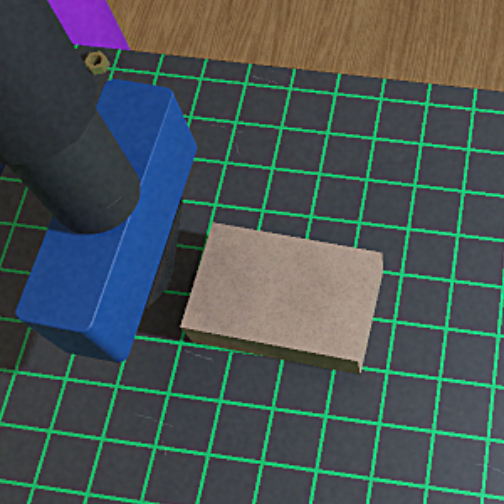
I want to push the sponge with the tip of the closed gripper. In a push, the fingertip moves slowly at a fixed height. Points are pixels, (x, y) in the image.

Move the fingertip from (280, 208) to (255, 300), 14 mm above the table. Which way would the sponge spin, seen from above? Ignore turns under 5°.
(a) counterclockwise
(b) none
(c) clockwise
a

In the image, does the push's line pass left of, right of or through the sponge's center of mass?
Left of it

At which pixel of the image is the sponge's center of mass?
(286, 298)

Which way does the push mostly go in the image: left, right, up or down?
down
